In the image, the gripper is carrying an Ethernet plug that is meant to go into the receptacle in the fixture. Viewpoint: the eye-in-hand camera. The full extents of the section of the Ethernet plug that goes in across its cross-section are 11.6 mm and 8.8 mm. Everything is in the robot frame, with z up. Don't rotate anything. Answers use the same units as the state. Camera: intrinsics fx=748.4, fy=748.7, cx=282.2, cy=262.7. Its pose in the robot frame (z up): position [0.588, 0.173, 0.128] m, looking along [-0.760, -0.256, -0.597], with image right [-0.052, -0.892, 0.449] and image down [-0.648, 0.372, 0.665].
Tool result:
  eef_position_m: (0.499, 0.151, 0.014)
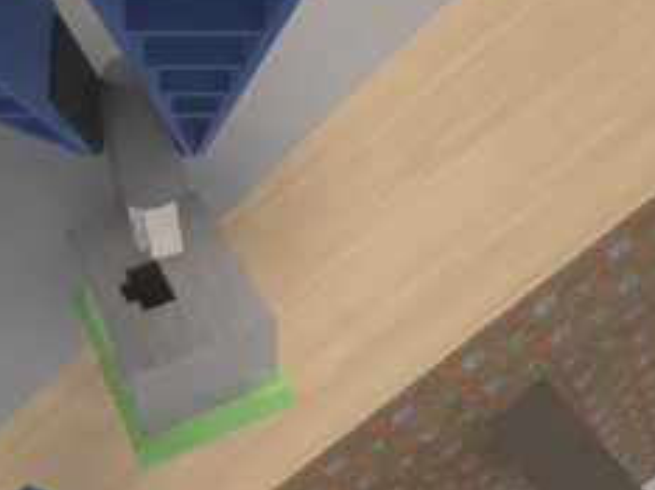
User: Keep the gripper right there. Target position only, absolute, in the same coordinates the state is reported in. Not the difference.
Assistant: (0.499, 0.151, 0.014)
